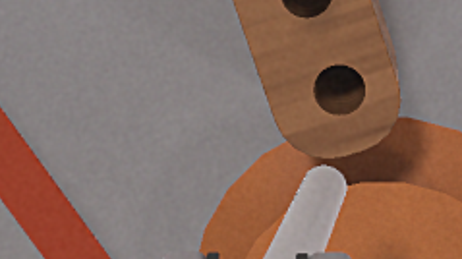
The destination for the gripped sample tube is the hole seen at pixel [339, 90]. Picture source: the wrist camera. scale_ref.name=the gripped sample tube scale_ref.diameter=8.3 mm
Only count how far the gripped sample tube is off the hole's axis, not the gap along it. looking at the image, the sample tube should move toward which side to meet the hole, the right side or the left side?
the right side
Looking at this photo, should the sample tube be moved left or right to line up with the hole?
It should be moved right.
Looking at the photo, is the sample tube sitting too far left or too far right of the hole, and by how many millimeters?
Too far left, 2 mm
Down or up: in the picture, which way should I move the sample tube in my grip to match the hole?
up
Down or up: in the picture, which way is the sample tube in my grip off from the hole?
down
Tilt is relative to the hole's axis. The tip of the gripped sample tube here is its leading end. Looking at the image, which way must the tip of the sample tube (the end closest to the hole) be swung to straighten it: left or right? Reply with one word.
left
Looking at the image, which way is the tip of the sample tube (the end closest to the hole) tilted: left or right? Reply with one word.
right
